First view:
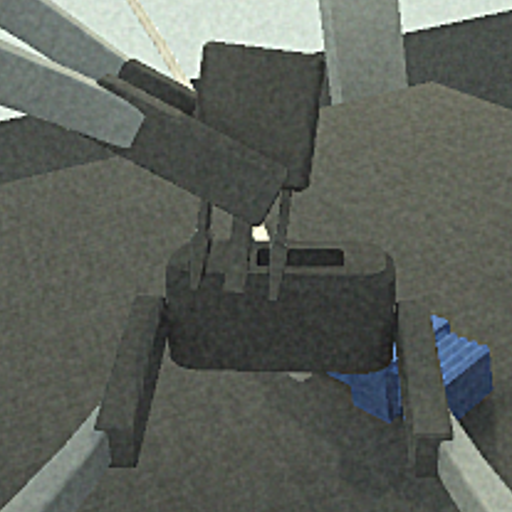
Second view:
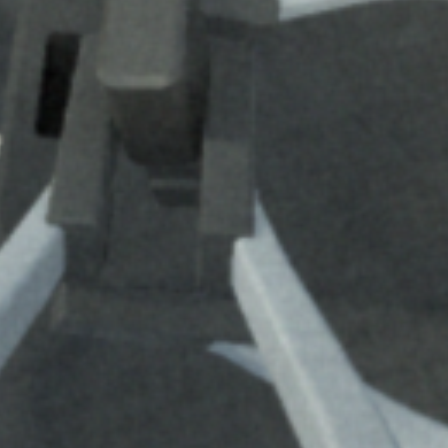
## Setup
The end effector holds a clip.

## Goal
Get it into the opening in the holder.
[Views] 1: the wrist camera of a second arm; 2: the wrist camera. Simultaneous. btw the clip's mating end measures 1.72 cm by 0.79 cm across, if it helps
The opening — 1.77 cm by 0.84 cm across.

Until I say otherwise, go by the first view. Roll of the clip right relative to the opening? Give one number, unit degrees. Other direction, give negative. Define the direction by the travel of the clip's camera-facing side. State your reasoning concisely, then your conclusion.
Across its tip, its midline runs from (191, 282) to (278, 294)
Matched to the opening, that would run from (191, 282) to (278, 294)
So it's rolled about 0°
Answer: 0

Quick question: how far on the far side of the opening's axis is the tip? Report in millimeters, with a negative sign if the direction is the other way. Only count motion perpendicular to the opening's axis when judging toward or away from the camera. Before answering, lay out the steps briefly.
The first view: tip at (235, 288), opening at (300, 257)
The second view: tip at (187, 157), opening at (66, 84)
Let g be the gap along the axis, d the offset away from the first view's camera, and s the offset to the right in the first view
s ≈ -12.3 mm
In the first view it looks -5.5 mm out along the axis: 0.9 g + 0.44 d + 0.02 s = -5.5
In the second view it looks 18.2 mm across the axis (right is positive): -1.0 d + 0.1 s = 18.2
Solving: g = 3.7 mm, d = -19.4 mm
Answer: -19.4

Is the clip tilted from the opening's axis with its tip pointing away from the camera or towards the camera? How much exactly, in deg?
12 deg towards

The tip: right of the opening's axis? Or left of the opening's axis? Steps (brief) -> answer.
Tip at (235, 288), opening at (300, 257)
Gap along the axis ≈ 3.6 mm
Pushed straight in, it lands at (235, 306)
Its miss has a component of 65.0 px left
Scale that way ≈ 5.27 px/mm
Offset = 65.0 / 5.27 = 12.3 mm
Answer: Left
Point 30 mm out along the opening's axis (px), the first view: (299, 114)
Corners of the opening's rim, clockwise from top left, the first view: (257, 247), (343, 248), (345, 267), (254, 266)
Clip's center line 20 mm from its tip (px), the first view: (249, 177)
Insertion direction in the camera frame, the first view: [0.01, 0.96, 0.27]
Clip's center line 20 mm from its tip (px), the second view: (169, 94)
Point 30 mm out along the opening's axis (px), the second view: (63, 8)
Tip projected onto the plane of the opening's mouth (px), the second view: (185, 164)
